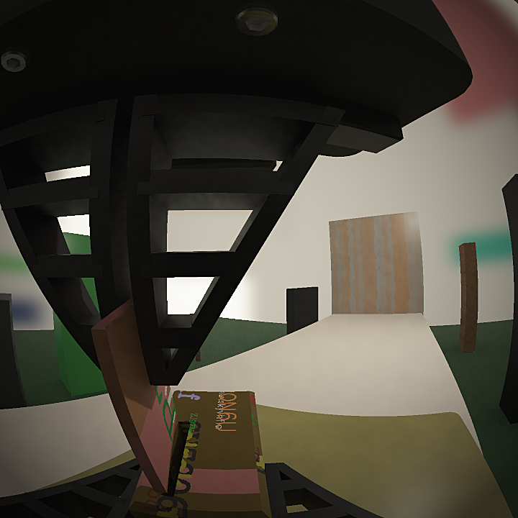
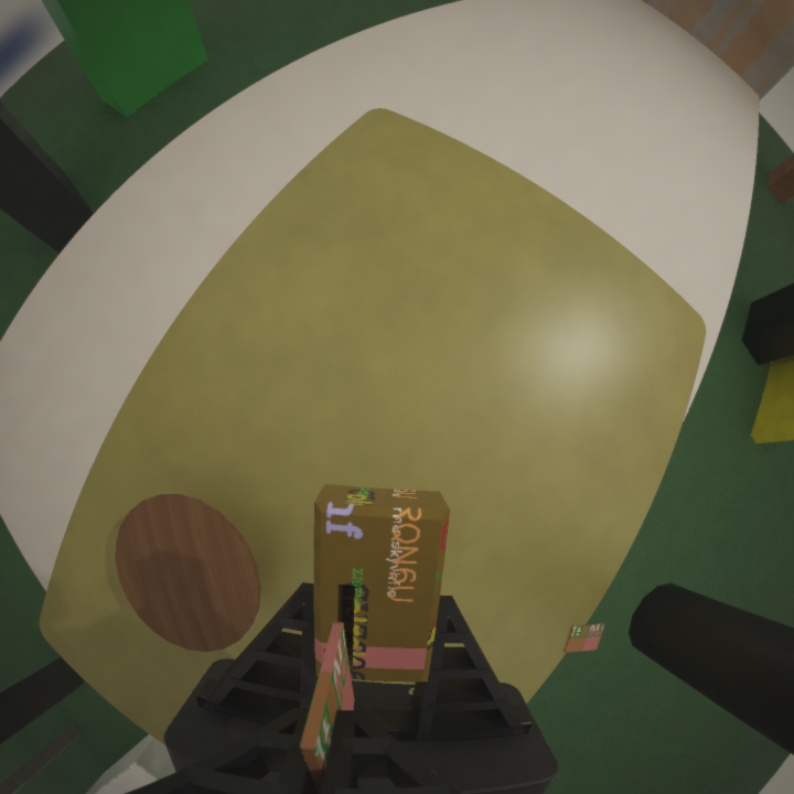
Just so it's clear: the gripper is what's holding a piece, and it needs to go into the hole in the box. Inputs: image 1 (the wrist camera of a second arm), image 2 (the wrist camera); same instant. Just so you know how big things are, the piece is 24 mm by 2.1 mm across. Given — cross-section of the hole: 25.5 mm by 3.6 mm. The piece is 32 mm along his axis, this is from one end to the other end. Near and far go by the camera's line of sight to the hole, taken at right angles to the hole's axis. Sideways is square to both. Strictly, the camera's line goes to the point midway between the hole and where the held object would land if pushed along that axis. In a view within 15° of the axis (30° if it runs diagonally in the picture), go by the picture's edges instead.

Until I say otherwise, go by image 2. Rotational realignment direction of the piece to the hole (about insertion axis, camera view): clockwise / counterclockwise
clockwise

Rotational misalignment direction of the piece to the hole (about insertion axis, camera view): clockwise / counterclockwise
counterclockwise

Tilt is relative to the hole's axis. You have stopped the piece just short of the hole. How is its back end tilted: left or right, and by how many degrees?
Left, 2°

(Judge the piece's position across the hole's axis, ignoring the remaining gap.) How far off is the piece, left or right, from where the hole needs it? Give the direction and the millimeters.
0.7 mm right

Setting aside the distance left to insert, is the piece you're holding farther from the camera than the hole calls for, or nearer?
Farther
